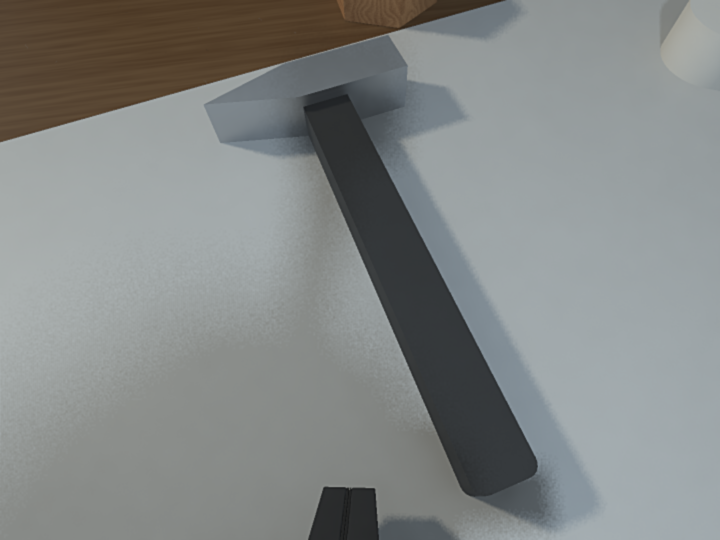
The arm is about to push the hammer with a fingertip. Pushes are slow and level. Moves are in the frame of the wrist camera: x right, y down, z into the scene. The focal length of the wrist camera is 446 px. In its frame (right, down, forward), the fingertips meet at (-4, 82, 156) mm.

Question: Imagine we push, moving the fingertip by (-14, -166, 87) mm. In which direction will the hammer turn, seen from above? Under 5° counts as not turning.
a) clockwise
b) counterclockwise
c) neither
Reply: b
